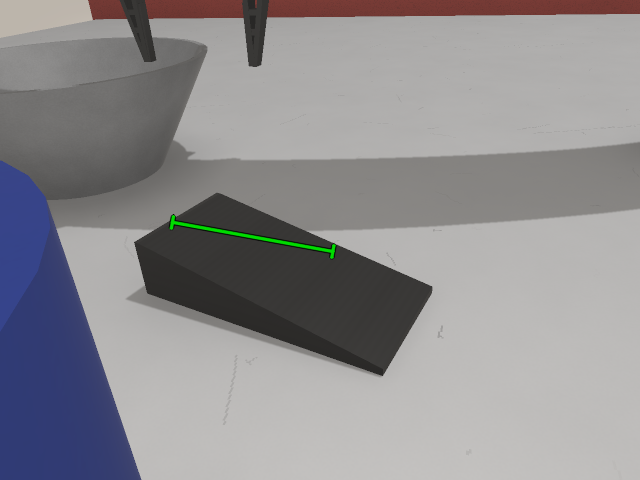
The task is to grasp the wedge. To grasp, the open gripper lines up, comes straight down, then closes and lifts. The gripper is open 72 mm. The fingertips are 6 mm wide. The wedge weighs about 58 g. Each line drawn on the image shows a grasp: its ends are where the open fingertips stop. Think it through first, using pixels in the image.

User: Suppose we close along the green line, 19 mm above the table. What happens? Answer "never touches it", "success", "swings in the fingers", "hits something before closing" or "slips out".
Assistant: Open fingertips: (172, 222) and (332, 251)
Way in: clear.
The fingers overlap it by 5 mm from their tips.
They meet a corner or a slope.
That's too steep for friction to hold.
Answer: slips out
